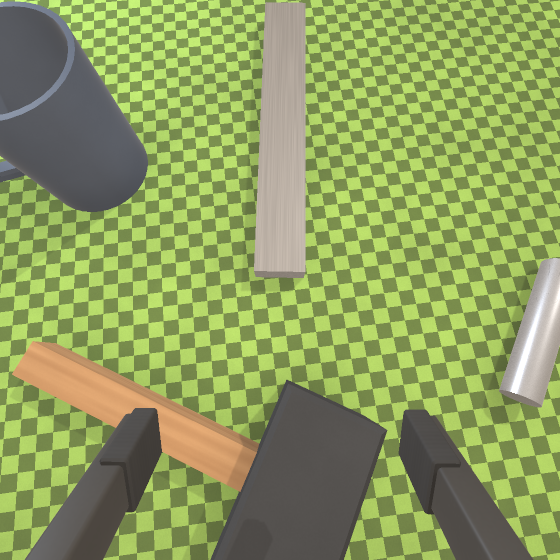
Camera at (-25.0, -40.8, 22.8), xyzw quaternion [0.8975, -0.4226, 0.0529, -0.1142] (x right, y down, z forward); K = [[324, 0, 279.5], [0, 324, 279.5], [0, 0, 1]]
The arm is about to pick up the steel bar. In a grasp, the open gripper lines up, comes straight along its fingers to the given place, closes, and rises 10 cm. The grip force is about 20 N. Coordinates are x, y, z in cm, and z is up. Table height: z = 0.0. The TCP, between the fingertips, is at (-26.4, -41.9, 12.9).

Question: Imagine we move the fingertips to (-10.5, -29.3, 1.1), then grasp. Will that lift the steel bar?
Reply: Yes

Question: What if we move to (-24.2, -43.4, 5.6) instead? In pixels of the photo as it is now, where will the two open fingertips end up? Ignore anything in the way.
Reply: (262, 385) and (397, 385)

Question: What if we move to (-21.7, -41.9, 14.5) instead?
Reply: (264, 294) and (524, 295)

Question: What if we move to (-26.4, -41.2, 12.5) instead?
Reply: (146, 410) and (374, 411)

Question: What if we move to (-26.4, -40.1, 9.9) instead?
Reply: (154, 382) and (333, 383)

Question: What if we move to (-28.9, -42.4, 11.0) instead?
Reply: (138, 492) and (348, 494)

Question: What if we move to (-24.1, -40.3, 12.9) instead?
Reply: (174, 328) and (397, 329)

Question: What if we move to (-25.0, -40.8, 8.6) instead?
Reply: (200, 363) and (360, 364)
